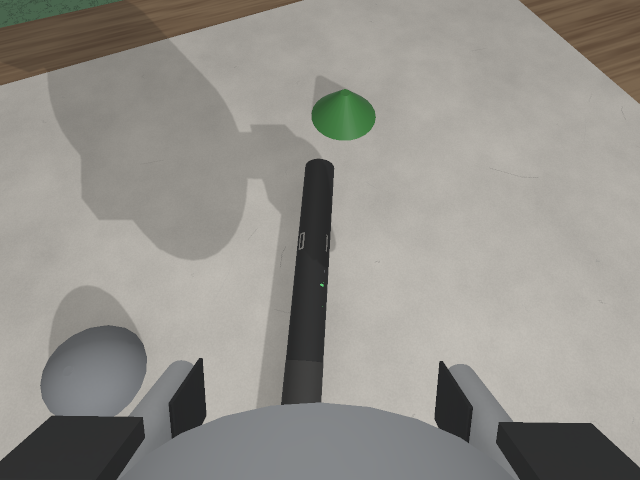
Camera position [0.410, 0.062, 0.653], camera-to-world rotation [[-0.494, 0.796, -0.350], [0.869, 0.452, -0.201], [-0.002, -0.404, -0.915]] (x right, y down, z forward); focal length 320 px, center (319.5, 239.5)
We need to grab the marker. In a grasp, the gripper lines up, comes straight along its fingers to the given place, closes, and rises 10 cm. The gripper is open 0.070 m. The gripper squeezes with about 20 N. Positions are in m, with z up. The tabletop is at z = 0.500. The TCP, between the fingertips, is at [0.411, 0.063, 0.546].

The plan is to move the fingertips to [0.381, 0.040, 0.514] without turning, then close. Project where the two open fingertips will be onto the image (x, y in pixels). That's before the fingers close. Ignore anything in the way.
[231, 291] and [388, 293]

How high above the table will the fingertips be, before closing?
0.014 m

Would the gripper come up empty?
No.

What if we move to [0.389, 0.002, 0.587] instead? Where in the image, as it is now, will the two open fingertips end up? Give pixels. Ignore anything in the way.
[12, 171] and [291, 174]
